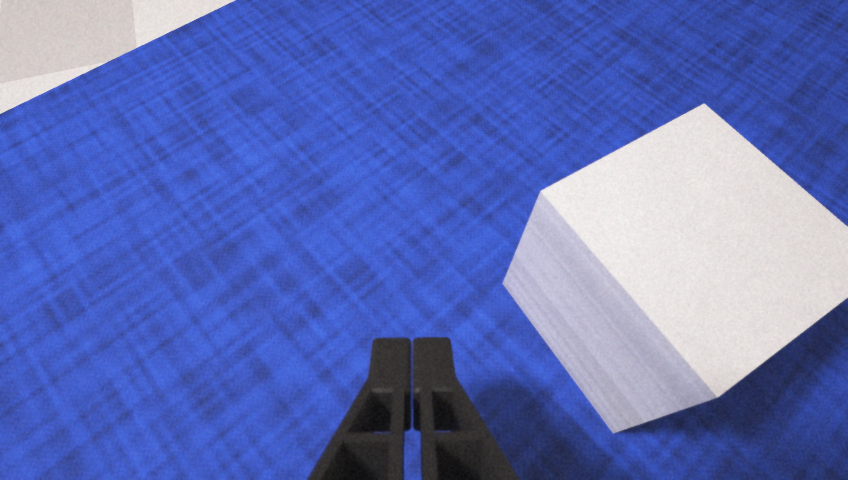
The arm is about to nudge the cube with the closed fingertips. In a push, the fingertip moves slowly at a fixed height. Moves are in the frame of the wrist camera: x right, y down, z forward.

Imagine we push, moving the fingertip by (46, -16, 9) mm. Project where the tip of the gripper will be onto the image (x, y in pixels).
(622, 275)

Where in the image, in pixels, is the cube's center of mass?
(656, 275)

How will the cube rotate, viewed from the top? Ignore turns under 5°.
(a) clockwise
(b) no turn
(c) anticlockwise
b
